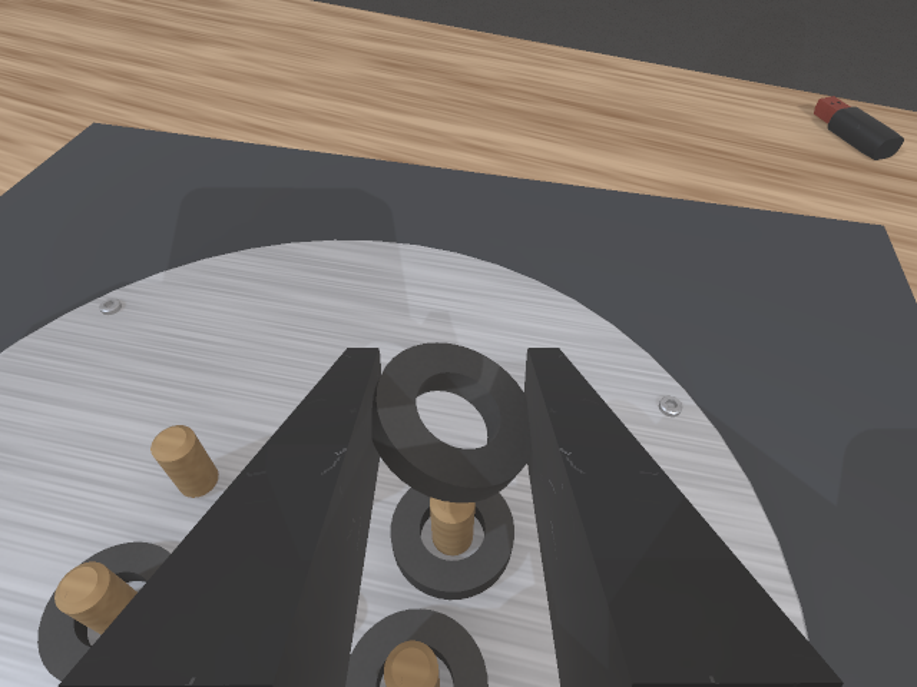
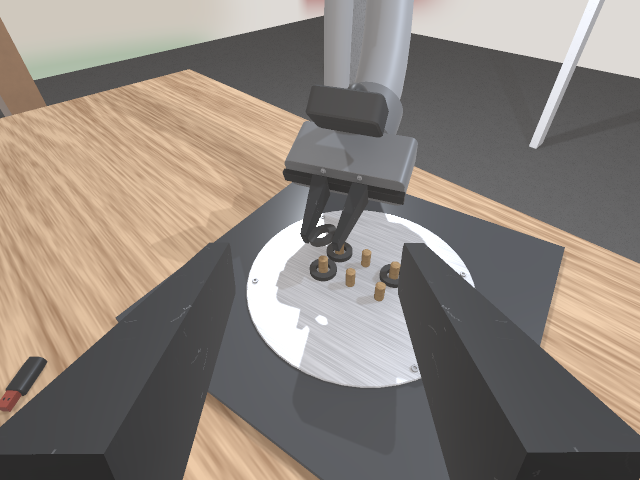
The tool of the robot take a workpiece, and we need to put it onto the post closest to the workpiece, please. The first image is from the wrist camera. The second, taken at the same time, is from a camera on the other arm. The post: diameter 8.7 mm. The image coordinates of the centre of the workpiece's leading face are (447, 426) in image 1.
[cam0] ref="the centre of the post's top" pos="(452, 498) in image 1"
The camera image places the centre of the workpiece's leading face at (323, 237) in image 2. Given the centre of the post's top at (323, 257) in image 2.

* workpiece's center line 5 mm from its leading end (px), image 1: (459, 409)
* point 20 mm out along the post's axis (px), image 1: (452, 442)
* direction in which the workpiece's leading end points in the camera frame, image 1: [-0.36, 0.62, 0.70]
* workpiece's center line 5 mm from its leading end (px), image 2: (321, 233)
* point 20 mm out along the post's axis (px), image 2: (323, 241)
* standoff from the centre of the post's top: 24.8 mm
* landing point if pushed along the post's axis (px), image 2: (323, 257)
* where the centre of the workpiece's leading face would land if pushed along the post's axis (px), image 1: (448, 498)

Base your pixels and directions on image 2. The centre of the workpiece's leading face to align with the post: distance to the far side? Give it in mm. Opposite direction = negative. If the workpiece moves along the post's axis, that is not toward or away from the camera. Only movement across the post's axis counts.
0.3

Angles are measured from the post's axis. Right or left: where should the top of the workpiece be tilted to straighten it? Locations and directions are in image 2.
right

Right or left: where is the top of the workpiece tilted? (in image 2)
left

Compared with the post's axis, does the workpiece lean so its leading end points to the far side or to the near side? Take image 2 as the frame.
near side

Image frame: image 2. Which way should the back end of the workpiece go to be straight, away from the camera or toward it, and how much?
Toward the camera, 7 degrees.
